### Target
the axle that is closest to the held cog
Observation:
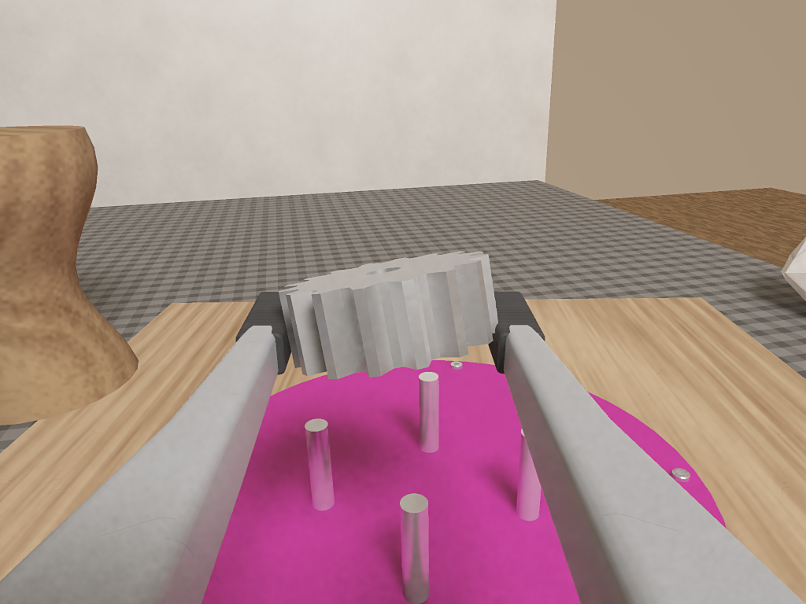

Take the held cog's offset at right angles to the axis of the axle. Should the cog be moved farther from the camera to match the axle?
Yes
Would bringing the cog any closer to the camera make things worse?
Yes
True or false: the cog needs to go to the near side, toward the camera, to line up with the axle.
False
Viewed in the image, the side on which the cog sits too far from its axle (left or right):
Left
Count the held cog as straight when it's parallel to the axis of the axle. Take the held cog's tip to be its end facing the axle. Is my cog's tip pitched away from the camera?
No.
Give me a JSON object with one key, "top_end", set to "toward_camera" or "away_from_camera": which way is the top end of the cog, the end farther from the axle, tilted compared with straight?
{"top_end": "away_from_camera"}
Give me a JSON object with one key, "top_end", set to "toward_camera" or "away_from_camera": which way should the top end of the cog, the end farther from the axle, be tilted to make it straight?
{"top_end": "toward_camera"}
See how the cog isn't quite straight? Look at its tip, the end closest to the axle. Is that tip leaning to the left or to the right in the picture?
Right
